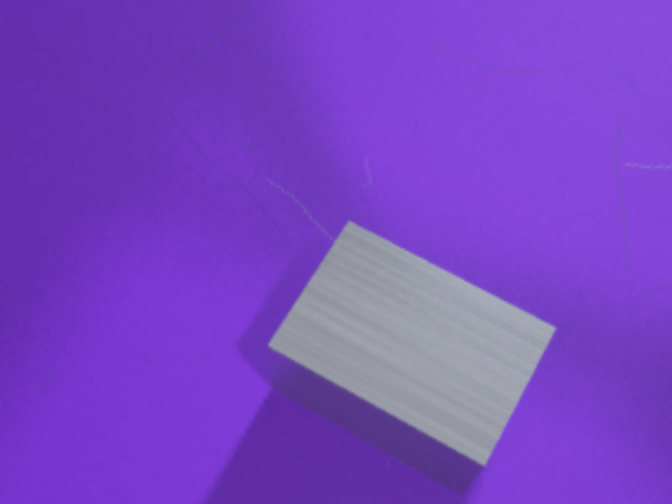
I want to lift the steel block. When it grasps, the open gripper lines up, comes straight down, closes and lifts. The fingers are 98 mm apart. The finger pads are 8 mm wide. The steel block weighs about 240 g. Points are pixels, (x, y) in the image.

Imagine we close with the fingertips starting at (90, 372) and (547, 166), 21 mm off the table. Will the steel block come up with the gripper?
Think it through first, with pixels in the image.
Way in: clear.
The fingers overlap it by 2 mm from their tips.
They meet a corner or a slope.
That's too steep for friction to hold.
Answer: No
